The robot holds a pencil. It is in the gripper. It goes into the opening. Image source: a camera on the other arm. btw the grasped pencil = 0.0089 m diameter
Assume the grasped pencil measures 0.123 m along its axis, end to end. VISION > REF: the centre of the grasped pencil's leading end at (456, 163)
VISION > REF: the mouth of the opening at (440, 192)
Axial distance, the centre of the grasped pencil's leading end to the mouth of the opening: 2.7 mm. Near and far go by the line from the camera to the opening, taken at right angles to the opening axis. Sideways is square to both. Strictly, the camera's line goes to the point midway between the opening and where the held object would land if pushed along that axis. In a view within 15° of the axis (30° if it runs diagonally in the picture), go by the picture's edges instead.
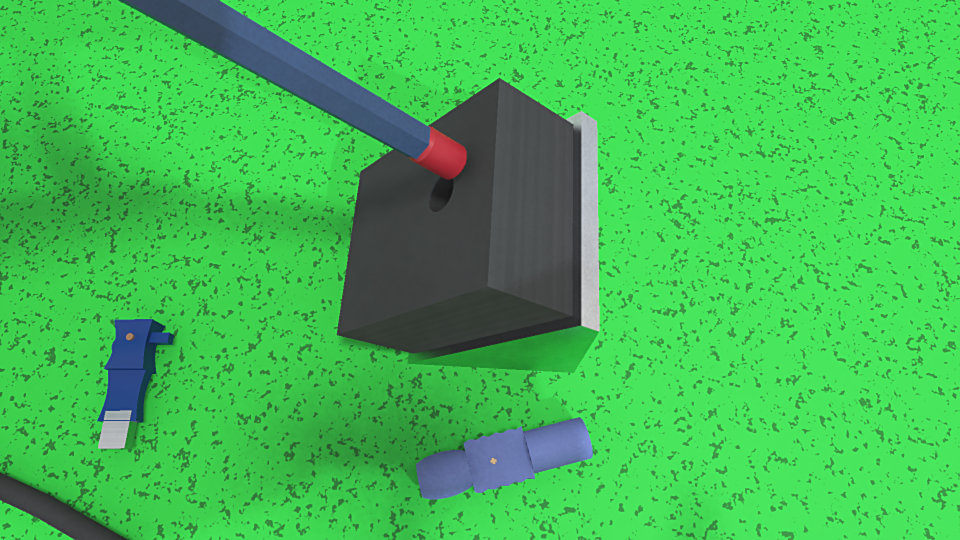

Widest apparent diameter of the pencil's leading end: 29 px
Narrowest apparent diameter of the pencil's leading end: 17 px
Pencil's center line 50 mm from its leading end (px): (267, 55)
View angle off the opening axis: 59°
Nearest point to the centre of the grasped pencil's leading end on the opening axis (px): (432, 188)
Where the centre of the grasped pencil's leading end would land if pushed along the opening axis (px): (464, 167)
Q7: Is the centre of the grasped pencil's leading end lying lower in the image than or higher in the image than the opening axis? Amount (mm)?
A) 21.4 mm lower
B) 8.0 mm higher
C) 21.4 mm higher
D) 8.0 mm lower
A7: B
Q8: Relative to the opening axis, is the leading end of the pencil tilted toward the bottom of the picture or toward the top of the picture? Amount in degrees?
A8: Down, 3°
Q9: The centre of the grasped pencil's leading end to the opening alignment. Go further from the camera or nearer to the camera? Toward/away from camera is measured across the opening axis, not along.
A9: Further
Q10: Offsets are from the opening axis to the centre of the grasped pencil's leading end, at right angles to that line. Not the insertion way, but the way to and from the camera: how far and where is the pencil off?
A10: 5.4 mm too close to the camera
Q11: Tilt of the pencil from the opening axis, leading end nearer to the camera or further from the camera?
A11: Further
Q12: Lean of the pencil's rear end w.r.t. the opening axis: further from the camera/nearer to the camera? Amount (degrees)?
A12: Nearer, 6°
